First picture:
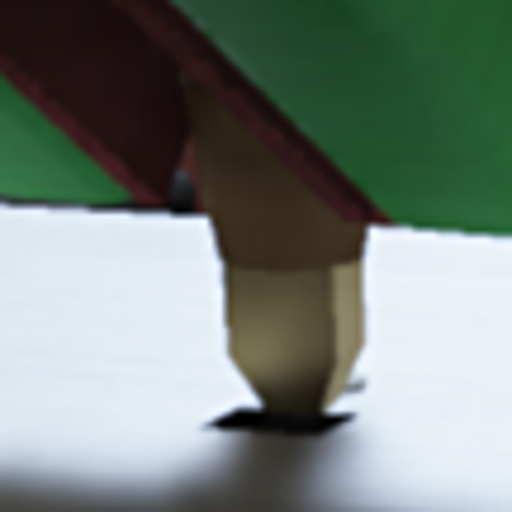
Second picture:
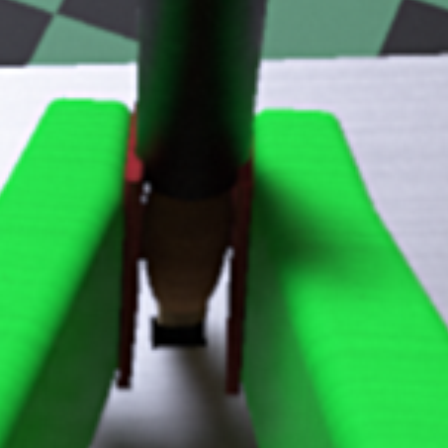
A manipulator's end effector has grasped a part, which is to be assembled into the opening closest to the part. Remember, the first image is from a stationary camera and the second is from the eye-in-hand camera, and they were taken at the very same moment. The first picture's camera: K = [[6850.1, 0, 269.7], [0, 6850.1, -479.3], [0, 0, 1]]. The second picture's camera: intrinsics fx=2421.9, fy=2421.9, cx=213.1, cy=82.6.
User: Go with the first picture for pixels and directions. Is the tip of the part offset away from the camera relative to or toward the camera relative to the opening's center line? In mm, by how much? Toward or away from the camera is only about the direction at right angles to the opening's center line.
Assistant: Away, 0.9 mm
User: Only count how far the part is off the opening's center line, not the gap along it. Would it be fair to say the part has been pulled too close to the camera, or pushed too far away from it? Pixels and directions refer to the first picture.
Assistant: pushed
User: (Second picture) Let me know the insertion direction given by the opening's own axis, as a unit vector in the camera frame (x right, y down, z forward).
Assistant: [-0.03, 0.54, 0.84]
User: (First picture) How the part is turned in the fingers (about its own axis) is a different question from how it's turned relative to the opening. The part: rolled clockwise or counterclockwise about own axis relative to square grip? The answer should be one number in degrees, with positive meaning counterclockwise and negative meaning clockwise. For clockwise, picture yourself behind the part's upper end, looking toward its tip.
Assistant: 9
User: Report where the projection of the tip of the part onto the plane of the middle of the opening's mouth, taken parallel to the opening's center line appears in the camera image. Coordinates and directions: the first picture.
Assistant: (300, 413)
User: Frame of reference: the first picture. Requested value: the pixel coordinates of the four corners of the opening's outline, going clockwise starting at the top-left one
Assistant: (195, 428), (238, 405), (362, 414), (320, 437)
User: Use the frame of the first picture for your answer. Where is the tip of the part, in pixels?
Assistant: (300, 408)
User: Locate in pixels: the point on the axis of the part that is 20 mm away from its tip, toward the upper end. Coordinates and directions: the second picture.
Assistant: (189, 199)
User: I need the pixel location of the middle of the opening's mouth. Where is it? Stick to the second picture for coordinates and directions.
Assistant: (178, 331)
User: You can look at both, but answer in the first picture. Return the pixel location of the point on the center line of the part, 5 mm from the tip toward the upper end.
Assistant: (292, 262)
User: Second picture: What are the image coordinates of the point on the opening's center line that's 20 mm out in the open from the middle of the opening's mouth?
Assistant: (184, 211)
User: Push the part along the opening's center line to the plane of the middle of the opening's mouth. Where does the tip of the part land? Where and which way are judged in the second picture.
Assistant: (180, 319)
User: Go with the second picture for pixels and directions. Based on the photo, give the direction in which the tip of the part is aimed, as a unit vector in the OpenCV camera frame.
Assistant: [-0.04, 0.53, 0.85]
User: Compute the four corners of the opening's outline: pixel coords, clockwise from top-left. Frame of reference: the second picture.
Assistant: (149, 315), (205, 313), (207, 347), (150, 349)
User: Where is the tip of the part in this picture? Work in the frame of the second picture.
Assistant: (180, 318)
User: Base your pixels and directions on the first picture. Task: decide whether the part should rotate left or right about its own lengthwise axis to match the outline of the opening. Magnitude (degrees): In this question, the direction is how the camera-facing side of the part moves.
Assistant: Left, 3 degrees
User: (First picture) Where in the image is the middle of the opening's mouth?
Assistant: (279, 421)
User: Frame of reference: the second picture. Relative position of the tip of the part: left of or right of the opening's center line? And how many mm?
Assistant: Right, 0.1 mm
